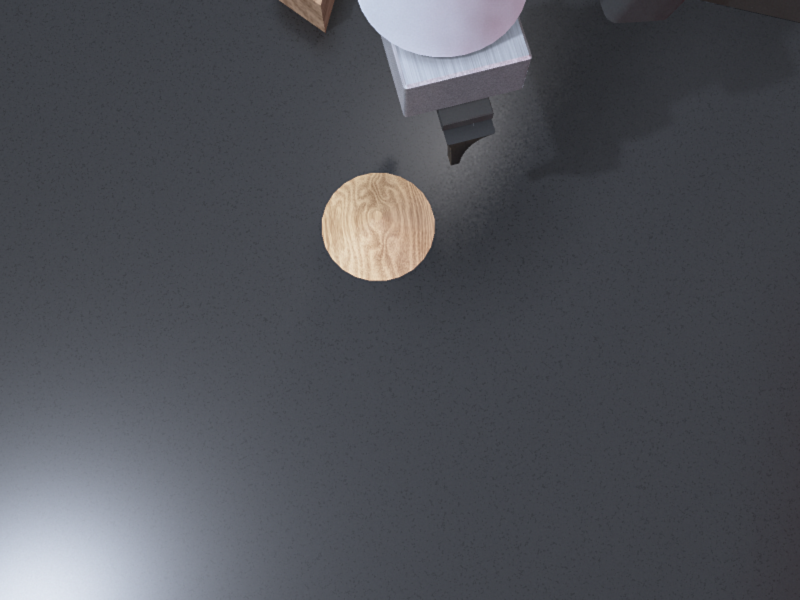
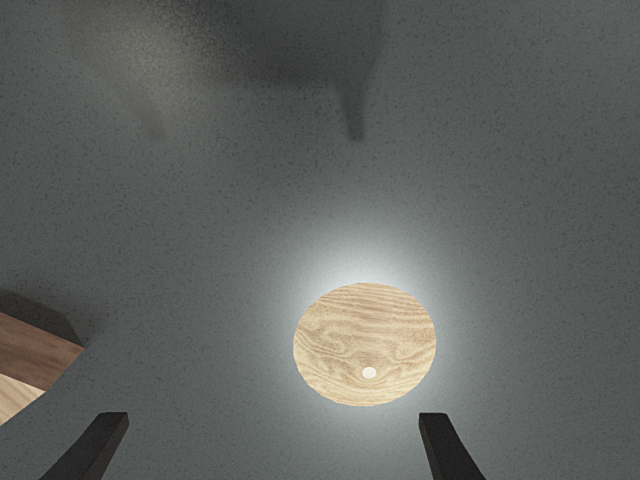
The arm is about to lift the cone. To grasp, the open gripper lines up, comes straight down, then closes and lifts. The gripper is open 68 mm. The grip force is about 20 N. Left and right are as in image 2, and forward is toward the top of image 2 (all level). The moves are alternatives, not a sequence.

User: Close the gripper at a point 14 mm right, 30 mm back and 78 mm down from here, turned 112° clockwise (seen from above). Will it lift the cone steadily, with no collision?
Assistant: No

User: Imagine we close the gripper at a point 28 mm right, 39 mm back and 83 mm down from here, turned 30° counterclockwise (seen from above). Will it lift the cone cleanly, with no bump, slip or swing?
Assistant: No

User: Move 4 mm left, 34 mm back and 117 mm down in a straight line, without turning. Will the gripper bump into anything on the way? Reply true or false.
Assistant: true

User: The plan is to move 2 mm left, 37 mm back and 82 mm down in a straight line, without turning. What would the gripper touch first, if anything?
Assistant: The cone
